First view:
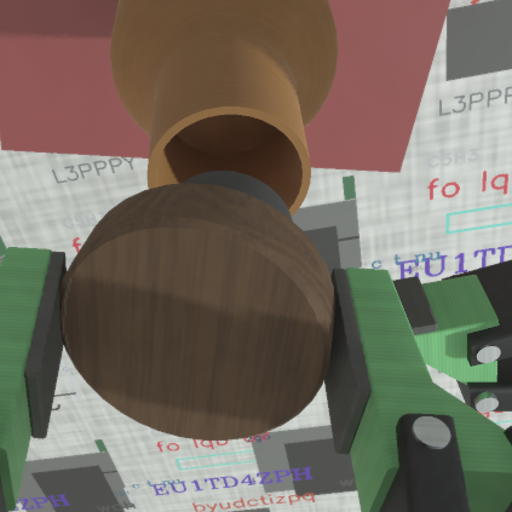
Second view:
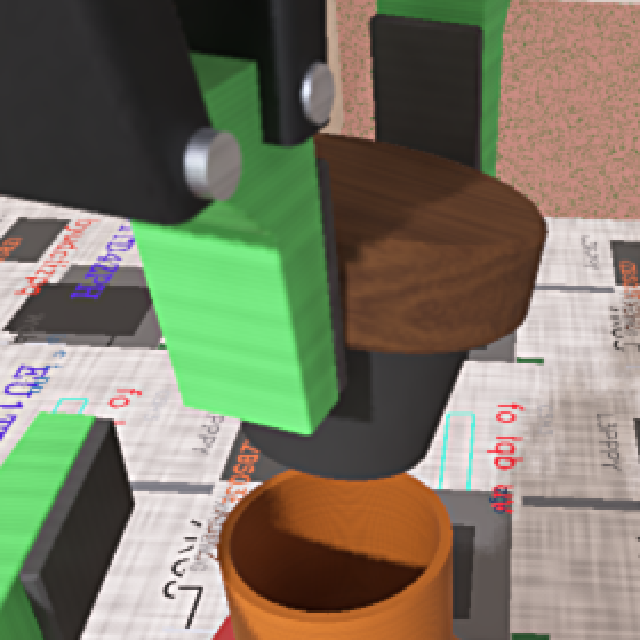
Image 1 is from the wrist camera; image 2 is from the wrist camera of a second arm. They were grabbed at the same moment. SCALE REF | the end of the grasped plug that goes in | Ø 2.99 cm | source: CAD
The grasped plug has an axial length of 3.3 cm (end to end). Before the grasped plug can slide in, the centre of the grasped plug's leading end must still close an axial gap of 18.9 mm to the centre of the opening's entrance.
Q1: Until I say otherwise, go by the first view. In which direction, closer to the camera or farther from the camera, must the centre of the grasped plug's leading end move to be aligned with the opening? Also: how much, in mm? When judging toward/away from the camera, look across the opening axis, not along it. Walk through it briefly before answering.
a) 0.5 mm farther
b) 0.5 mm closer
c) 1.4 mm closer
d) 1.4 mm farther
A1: The first view: leading end at (227, 231), opening at (228, 179)
The second view: leading end at (337, 429), opening at (336, 534)
Let g be the gap along the axis, d the offset away from the first view's camera, and s the offset to the right in the first view
s ≈ -0.7 mm
In the first view it looks 9.6 mm out along the axis: 0.57 g + 0.82 d = 9.6
In the second view it looks 1.6 mm across the axis (right is positive): -0.93 d - 0.37 s = 1.6
Solving: g = 18.9 mm, d = -1.4 mm
So: d
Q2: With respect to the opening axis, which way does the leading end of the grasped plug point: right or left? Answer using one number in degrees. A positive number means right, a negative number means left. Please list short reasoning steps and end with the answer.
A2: Leading end at (227, 231)
30 mm back along its center line: (193, 329)
If it were straight, that would be at (231, 353)
The difference has a component of 37.4 px left
At about 6.49 px/mm, that's 37.4 / 6.49 = 5.8 mm
Its rear end leans asin(5.8 / 30) = 11° that way, so its leading end points right
So: 11
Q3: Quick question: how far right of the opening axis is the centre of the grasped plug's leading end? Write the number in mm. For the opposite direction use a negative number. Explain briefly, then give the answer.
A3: Leading end at (227, 231), opening at (228, 179)
Gap along the axis ≈ 18.9 mm
Pushed straight in, it lands at (225, 173)
Its miss has a component of 3.6 px left
Scale that way ≈ 4.89 px/mm
Offset = 3.6 / 4.89 = 0.7 mm
So: -0.7
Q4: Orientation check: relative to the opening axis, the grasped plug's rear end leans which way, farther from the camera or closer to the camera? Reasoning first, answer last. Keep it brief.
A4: Leading end at (227, 231)
30 mm back along its center line: (193, 329)
If it were straight, that would be at (231, 353)
The difference has a component of 20.4 px closer to the camera
At about 4.43 px/mm, that's 20.4 / 4.43 = 4.6 mm
Its rear end leans asin(4.6 / 30) = 9° that way, so its leading end points farther from the camera
So: Closer
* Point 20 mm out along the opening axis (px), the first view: (231, 241)
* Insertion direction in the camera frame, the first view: [0.01, -0.67, 0.74]
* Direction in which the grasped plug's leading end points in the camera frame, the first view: [0.21, -0.54, 0.81]
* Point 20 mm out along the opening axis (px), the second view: (324, 424)
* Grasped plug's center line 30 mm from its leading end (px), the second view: (370, 210)
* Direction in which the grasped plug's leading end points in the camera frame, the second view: [-0.21, 0.85, 0.49]
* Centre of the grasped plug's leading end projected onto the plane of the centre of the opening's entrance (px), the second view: (347, 532)
